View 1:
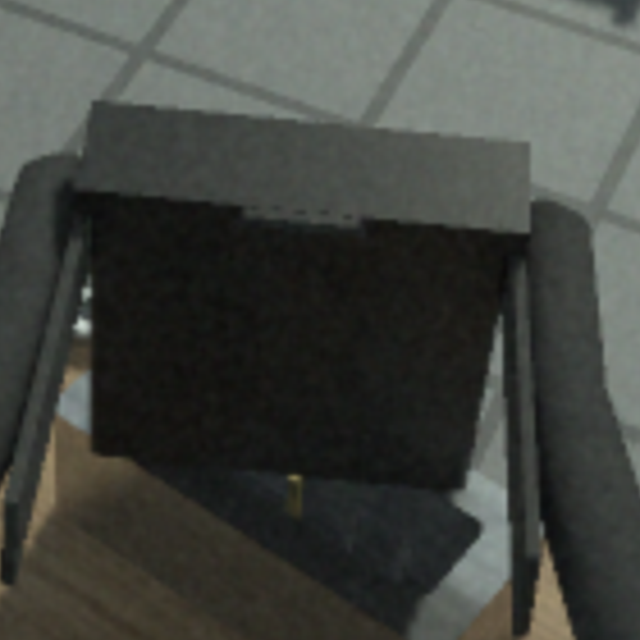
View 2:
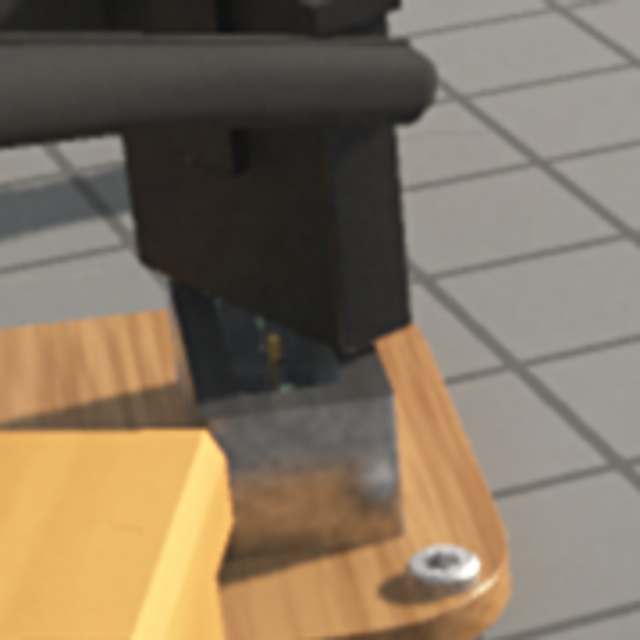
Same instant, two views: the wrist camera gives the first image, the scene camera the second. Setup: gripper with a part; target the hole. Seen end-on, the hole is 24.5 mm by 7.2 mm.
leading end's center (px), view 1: [280, 435]
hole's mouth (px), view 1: [298, 463]
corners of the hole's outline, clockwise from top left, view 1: [114, 402], [181, 337], [489, 526], [425, 600]
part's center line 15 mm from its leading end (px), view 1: [295, 278]
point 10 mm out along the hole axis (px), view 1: [309, 362]
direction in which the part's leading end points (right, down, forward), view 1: [-0.05, 0.70, 0.71]
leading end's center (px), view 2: [272, 295]
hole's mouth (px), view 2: [270, 318]
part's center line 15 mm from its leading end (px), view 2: [250, 93]
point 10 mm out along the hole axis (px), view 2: [256, 185]
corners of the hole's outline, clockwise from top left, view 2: [203, 259], [297, 248], [345, 383], [241, 396]
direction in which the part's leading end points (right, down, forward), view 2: [0.03, 0.82, 0.57]
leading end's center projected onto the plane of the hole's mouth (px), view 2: [273, 307]
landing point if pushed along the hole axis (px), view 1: [279, 444]
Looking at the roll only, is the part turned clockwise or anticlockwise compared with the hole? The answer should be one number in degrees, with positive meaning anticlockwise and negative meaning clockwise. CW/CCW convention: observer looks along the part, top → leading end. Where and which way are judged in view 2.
31.9
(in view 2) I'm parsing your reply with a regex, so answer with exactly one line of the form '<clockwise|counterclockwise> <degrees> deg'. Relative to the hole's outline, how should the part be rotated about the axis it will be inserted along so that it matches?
clockwise 31.9 deg
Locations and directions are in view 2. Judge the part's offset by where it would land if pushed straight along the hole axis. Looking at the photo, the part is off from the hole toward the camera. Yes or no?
No
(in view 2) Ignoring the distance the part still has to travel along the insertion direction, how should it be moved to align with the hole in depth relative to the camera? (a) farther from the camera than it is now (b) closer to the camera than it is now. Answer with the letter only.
b
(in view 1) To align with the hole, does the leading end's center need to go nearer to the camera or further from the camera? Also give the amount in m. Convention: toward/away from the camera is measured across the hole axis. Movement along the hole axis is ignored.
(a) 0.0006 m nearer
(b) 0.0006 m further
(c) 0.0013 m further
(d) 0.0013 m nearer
d
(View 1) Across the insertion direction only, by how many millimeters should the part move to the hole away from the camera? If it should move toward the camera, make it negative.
-1.3 mm
